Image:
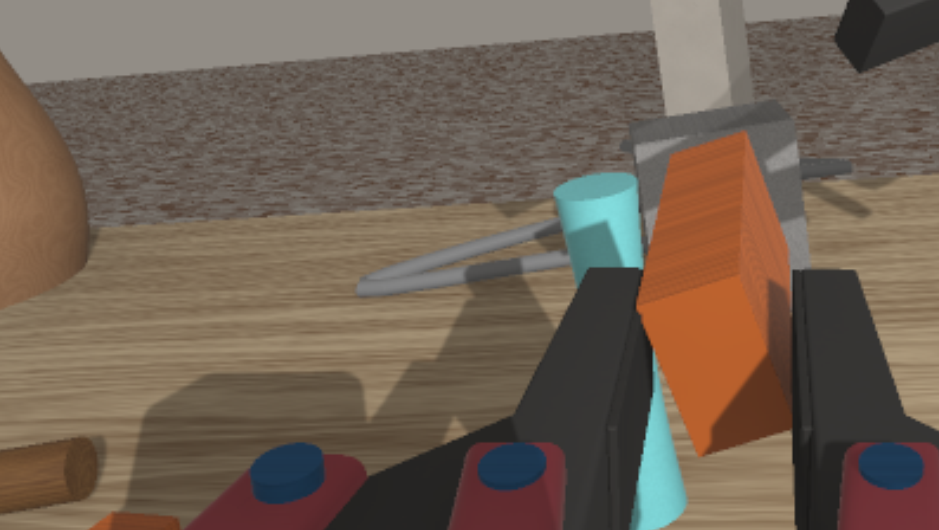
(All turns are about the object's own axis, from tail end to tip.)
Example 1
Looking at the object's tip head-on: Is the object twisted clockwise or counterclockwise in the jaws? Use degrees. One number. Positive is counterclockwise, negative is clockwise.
-19

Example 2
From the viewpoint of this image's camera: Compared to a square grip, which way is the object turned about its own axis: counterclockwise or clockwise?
Counterclockwise

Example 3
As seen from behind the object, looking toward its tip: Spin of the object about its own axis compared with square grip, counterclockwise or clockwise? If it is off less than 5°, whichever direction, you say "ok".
Counterclockwise

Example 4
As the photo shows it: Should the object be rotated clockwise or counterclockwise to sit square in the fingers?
Clockwise

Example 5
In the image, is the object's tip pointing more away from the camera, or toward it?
Away
